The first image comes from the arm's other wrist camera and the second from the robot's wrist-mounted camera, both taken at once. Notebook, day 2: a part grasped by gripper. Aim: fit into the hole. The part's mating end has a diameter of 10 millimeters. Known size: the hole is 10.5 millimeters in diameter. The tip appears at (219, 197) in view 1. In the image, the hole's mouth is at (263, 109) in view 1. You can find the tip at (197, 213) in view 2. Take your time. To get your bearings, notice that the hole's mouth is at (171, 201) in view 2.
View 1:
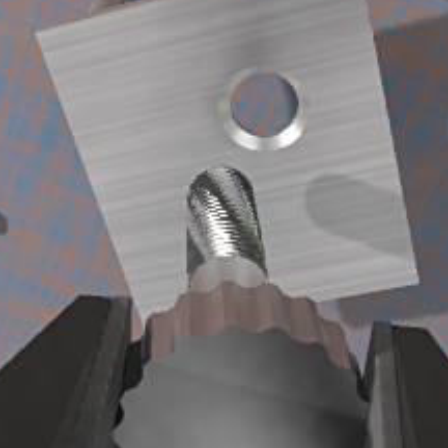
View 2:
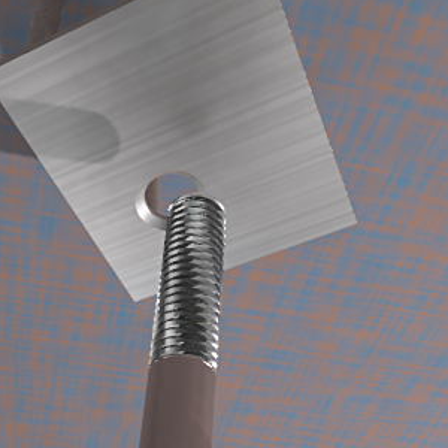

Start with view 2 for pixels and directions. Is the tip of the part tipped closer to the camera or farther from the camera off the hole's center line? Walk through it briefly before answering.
If it were straight, the part would be seen about 36° from end-on
It's seen about 44° from end-on
Its rear end leans 44 - 36 = 8° farther from the camera, so its tip points closer to the camera
=> Closer
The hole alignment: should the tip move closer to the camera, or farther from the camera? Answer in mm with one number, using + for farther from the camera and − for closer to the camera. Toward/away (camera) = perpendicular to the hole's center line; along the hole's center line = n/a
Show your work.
View 2: tip at (197, 213), hole at (171, 201)
View 1: tip at (219, 197), hole at (263, 109)
Let g be the gap along the axis, d the offset away from view 2's camera, and s the offset to the right in view 2
s ≈ 4.4 mm
In view 2 it looks 2.0 mm out along the axis: 0.57 g + 0.82 d - 0.02 s = 2.0
In view 1 it looks 12.9 mm out along the axis: 0.39 g - 0.92 d - 0.05 s = 12.9
Solving: g = 15.0 mm, d = -7.9 mm
=> 7.9
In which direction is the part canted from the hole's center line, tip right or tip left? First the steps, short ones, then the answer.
Tip at (197, 213)
30 mm back along its center line: (183, 360)
If it were straight, that would be at (203, 341)
The difference has a component of 20.0 px left
At about 7.07 px/mm, that's 20.0 / 7.07 = 2.8 mm
Its rear end leans asin(2.8 / 30) = 5° that way, so its tip points right
=> Right
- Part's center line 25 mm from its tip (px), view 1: (226, 268)
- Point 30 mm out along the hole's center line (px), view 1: (253, 203)
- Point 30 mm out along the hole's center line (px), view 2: (172, 310)
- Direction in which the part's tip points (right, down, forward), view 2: [0.09, -0.82, 0.57]
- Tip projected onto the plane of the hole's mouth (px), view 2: (195, 164)
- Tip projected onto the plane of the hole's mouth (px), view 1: (227, 152)
